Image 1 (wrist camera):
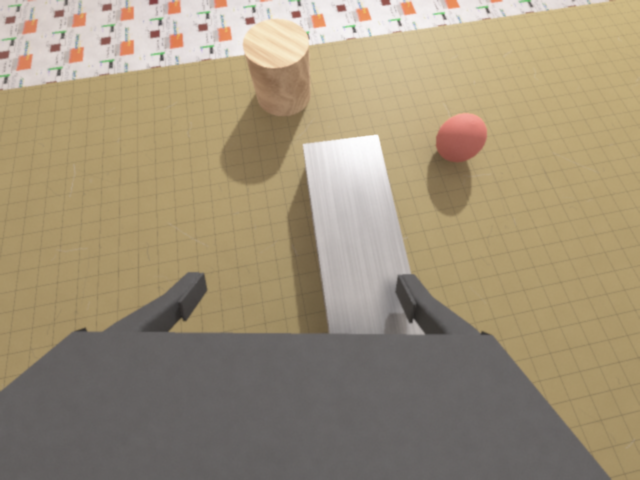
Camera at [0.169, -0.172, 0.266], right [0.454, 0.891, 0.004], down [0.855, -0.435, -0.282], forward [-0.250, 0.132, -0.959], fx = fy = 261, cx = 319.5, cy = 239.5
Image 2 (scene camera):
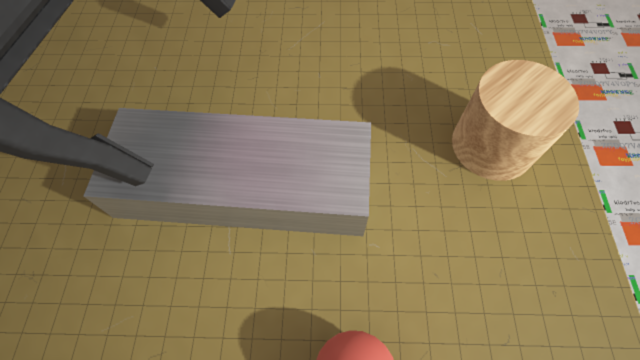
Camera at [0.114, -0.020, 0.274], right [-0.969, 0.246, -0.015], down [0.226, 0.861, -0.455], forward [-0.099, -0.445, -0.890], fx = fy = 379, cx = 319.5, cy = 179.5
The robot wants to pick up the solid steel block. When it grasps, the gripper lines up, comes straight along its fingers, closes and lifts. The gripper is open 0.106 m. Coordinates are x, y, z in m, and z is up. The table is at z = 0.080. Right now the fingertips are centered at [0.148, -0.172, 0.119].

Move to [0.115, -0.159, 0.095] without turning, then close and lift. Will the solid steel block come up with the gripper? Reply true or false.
false
